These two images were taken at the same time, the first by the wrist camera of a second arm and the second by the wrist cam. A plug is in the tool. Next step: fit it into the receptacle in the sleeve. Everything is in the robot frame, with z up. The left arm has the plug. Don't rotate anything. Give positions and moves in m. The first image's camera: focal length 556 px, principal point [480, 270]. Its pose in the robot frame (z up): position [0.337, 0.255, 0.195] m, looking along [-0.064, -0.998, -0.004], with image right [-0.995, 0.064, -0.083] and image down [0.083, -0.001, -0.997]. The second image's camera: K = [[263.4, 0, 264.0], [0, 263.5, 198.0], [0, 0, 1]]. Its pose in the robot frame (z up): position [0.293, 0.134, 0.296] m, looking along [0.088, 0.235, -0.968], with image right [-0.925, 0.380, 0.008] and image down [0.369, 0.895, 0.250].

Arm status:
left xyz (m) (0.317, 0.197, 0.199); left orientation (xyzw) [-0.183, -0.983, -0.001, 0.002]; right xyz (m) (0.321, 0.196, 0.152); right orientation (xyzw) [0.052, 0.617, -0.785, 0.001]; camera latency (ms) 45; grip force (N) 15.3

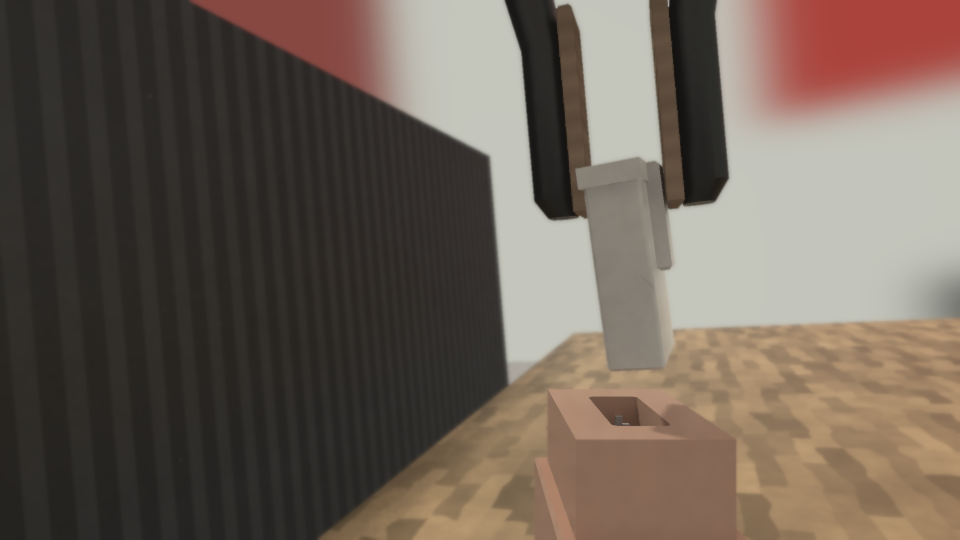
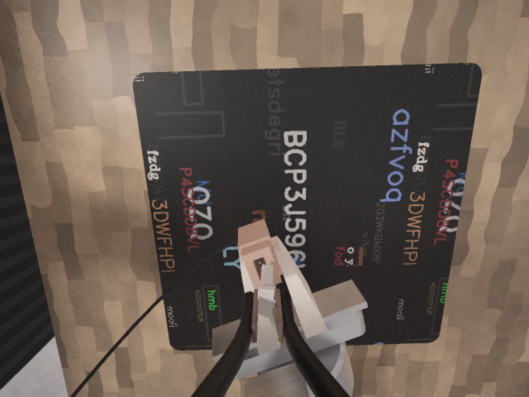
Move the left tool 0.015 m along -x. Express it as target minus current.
(-0.015, 0.000, 0.000)
